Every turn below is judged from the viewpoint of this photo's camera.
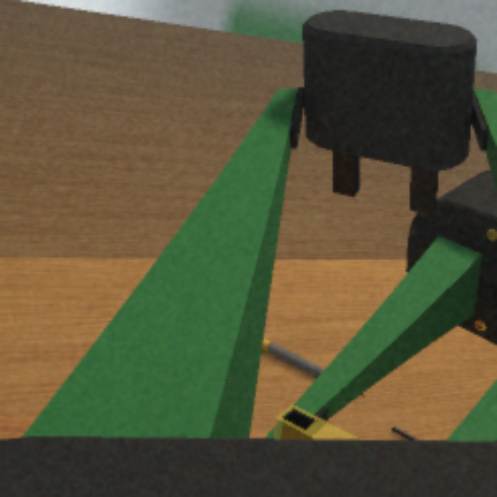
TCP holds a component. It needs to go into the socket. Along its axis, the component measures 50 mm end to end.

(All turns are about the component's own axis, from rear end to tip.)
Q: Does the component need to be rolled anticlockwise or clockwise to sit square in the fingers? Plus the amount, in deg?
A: Anticlockwise, 22°

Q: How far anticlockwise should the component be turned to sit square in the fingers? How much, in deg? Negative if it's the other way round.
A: 22

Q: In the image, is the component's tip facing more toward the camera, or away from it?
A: Away
